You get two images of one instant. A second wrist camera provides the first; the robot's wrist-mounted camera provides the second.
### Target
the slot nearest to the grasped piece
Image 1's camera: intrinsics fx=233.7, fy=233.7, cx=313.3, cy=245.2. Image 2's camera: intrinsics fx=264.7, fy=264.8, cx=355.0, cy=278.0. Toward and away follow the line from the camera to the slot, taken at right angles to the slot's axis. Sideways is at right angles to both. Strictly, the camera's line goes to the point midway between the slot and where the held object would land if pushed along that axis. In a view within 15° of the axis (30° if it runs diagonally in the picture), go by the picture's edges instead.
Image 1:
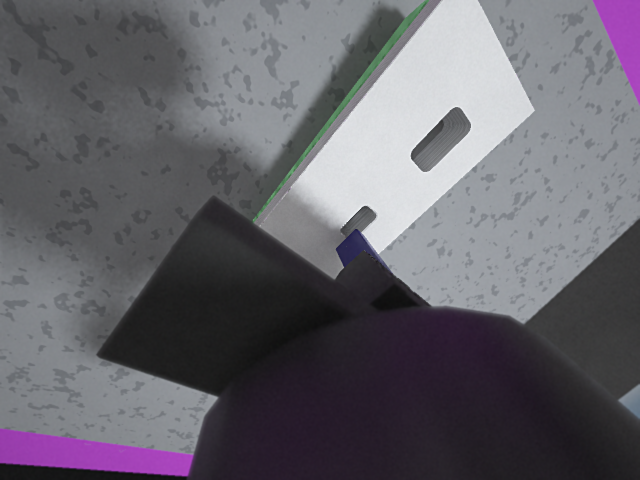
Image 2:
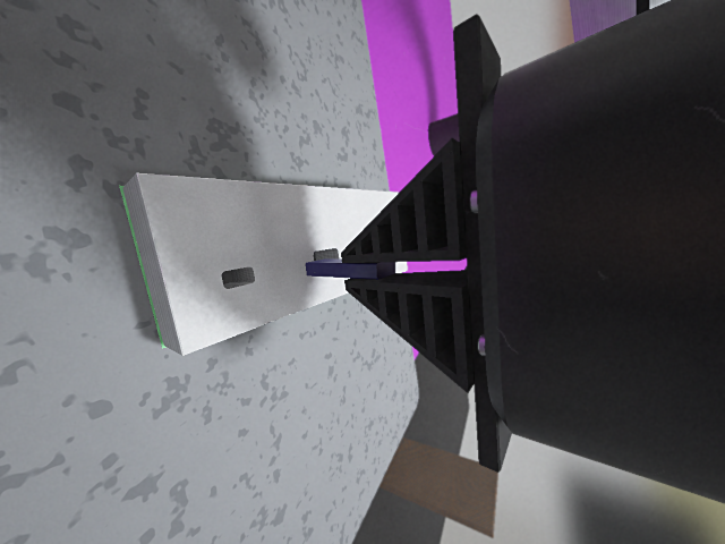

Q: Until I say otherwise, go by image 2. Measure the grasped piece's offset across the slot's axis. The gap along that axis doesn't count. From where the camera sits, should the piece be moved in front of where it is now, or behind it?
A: behind
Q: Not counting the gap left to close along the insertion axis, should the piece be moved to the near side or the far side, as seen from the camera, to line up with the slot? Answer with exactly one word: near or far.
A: far
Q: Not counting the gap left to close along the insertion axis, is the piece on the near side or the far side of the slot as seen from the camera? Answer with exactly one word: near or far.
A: near
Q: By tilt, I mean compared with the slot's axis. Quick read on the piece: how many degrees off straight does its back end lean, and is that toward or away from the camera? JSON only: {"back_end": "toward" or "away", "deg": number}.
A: {"back_end": "away", "deg": 2}
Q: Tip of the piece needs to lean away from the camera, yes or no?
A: Yes
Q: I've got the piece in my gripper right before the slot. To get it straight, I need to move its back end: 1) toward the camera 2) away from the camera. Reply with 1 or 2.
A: 1
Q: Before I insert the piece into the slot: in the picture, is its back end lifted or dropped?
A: Dropped
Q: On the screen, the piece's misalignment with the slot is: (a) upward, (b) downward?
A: (b) downward
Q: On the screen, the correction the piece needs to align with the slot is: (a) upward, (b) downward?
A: (a) upward
